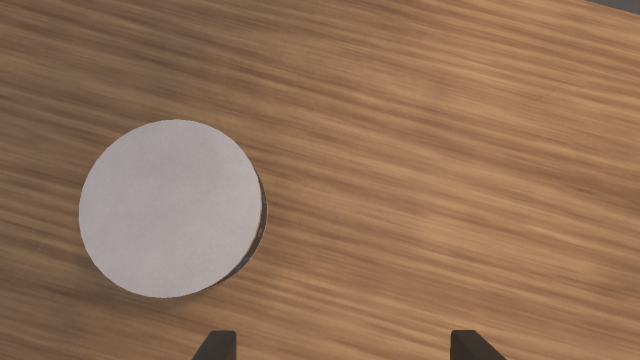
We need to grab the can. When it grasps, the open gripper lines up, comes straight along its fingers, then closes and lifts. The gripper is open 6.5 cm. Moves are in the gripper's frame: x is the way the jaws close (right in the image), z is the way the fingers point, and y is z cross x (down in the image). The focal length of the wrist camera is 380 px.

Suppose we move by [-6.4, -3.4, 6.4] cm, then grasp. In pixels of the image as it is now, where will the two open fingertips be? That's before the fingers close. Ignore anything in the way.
[119, 210] and [262, 212]

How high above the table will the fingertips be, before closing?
4.1 cm

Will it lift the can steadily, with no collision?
No.
